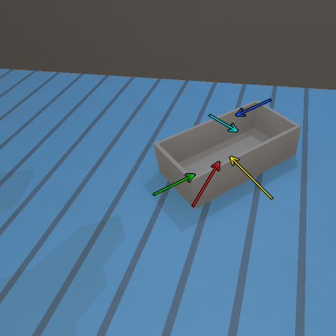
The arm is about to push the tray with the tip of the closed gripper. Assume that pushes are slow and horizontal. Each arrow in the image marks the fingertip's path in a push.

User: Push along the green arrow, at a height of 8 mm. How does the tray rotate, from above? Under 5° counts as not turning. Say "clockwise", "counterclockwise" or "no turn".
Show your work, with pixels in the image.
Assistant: The push goes from (154, 194) to (193, 174).
In the image, it goes mostly right.
The center of mass is at (228, 152). Projected to the push's height, it's at (228, 157).
The push's line passes through the center of mass.
Pushing right, through the center of mass, slides it with almost no turn.
Answer: no turn
